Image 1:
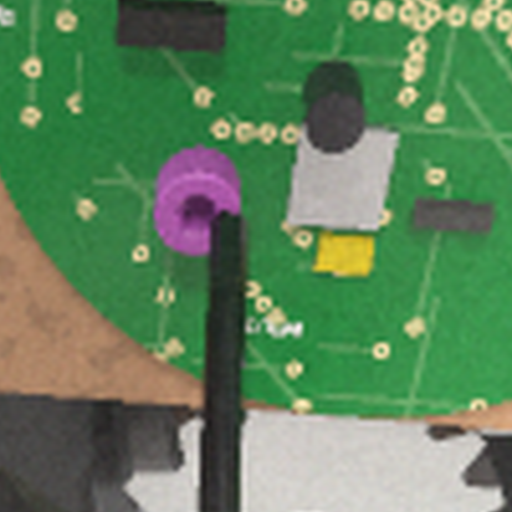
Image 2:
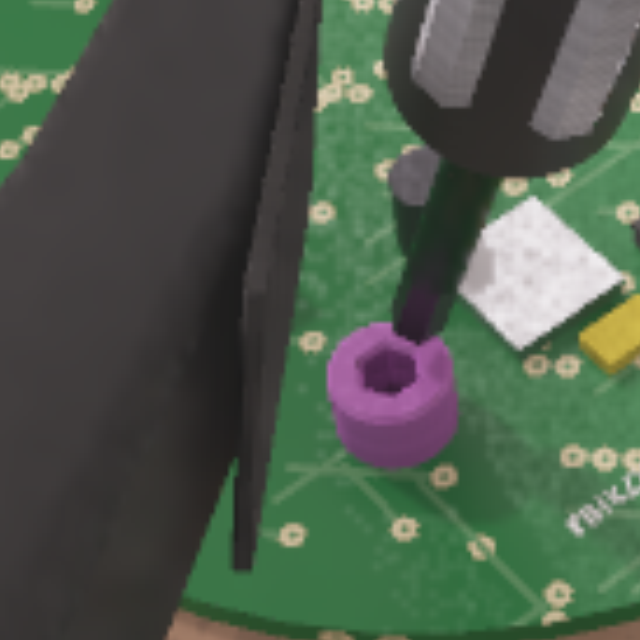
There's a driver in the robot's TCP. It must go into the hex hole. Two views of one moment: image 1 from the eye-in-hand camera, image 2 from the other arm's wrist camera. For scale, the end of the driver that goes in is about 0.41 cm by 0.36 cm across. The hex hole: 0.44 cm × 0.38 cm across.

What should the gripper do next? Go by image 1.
Tilt the driver's tail end 20° nearer to the camera, pivoting on its leading end. Shift the driver 0.0034 m to the left. Then push it straight in.
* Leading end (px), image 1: (229, 221)
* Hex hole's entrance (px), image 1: (197, 216)
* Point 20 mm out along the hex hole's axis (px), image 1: (195, 320)
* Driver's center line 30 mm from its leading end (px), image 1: (220, 468)
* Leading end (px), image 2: (416, 320)
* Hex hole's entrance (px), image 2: (388, 368)
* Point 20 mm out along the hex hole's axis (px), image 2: (358, 190)
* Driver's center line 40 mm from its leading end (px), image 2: (506, 71)
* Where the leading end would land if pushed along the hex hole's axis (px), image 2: (419, 337)
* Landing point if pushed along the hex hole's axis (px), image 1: (229, 212)
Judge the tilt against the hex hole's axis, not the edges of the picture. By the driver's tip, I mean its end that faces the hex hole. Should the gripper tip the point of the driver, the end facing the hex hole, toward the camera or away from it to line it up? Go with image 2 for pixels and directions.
Toward the camera
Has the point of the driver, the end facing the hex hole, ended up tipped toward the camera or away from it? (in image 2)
Away from it
